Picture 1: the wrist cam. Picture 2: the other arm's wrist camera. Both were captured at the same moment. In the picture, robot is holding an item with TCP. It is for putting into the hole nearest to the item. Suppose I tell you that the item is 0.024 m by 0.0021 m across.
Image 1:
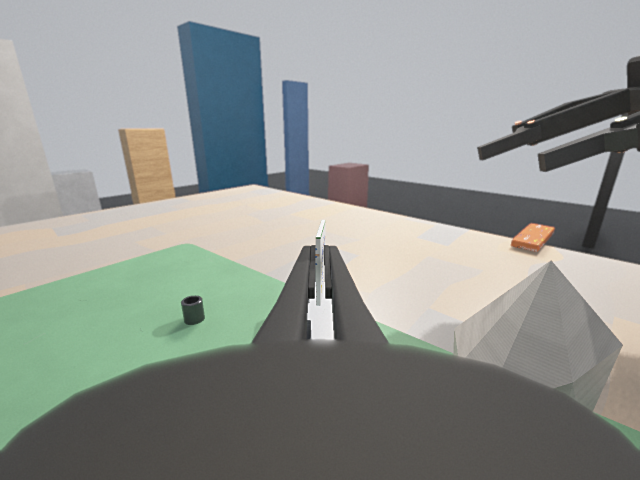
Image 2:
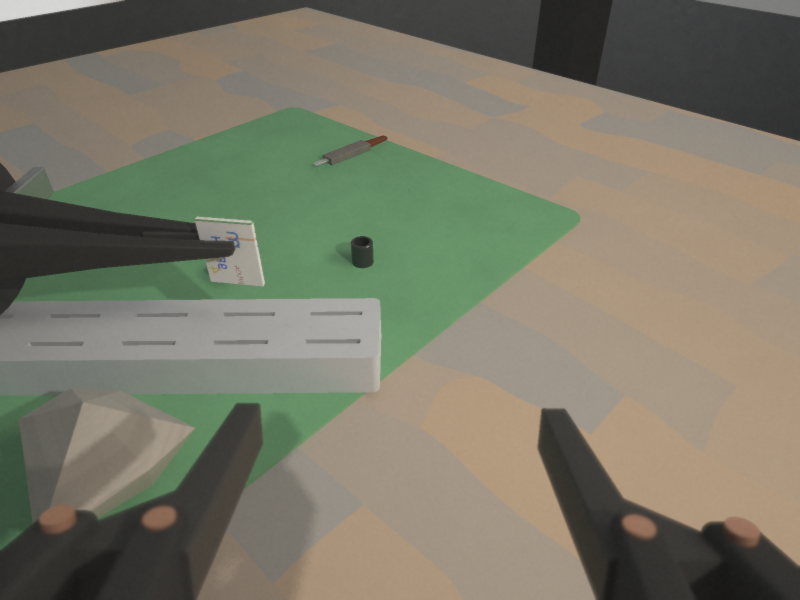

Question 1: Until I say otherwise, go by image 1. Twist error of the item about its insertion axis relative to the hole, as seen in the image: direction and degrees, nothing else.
clockwise 9°
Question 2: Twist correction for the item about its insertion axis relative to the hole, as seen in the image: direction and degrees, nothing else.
counterclockwise 9°
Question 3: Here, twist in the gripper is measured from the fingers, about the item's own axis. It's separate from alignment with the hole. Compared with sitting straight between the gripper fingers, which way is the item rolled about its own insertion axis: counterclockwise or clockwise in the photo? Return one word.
clockwise
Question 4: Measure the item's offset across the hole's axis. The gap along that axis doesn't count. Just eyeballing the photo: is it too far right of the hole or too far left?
It's too far right.
